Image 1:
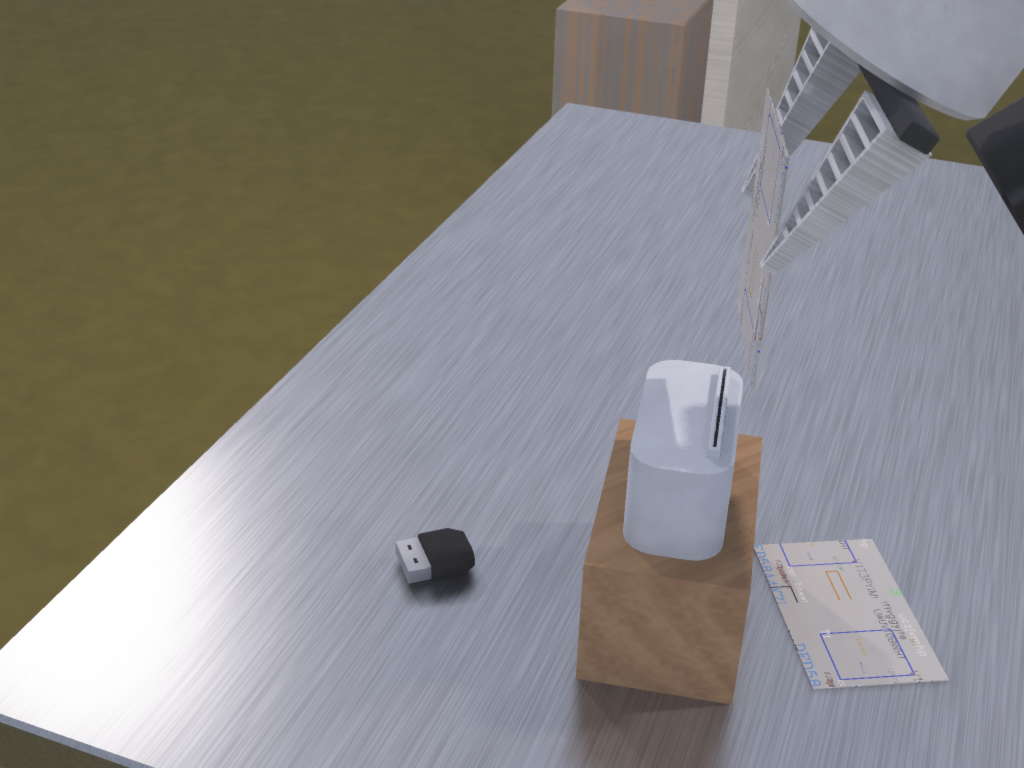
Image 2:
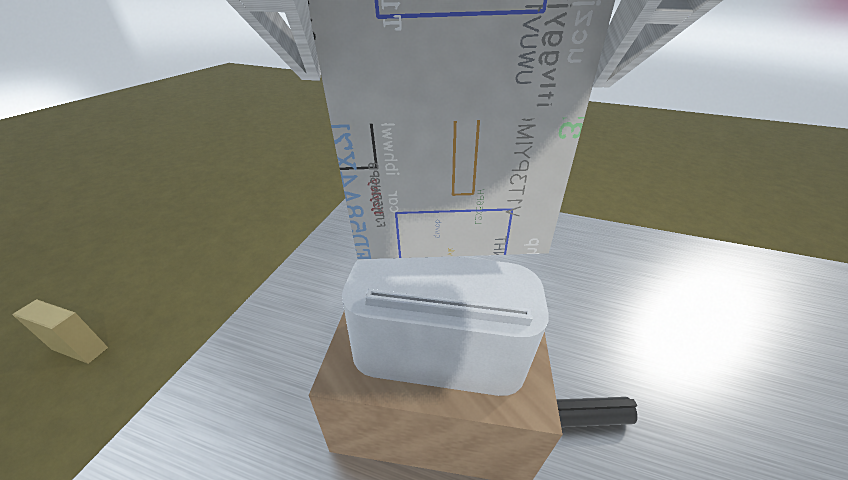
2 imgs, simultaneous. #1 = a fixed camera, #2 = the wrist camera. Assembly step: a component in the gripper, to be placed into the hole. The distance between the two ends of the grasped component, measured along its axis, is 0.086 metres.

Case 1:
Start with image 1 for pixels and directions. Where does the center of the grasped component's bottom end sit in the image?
(745, 345)
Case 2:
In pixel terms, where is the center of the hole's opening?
(720, 405)
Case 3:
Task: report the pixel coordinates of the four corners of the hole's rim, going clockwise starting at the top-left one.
(723, 369), (726, 369), (716, 444), (713, 444)
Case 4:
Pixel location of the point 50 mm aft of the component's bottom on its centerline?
(763, 220)
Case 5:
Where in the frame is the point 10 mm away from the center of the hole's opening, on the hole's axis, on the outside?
(723, 382)
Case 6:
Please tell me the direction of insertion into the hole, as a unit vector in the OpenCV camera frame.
[-0.02, 0.85, 0.53]
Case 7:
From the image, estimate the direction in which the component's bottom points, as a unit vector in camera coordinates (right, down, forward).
[-0.01, 0.82, 0.58]
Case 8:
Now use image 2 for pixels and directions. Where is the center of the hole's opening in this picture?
(447, 302)
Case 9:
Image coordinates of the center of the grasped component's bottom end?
(452, 255)
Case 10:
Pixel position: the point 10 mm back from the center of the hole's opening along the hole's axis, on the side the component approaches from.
(449, 282)
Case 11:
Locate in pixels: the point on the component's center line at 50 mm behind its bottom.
(459, 58)
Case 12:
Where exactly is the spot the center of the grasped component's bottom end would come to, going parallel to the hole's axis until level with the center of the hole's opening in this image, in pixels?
(446, 316)
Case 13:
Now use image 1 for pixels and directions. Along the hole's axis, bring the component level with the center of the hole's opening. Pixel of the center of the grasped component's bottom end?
(736, 407)
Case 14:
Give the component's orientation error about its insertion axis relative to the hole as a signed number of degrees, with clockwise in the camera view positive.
-9.0°
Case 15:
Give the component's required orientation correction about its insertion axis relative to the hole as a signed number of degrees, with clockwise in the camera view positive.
9.0°
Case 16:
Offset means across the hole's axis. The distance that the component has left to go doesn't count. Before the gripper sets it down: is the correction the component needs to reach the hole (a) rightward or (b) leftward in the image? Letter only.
b
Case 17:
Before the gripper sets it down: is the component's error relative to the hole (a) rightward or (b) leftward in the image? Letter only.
a
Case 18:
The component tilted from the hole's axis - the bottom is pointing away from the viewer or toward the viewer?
Away
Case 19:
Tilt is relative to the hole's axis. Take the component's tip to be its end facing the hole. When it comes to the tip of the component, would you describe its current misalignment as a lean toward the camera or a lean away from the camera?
Away
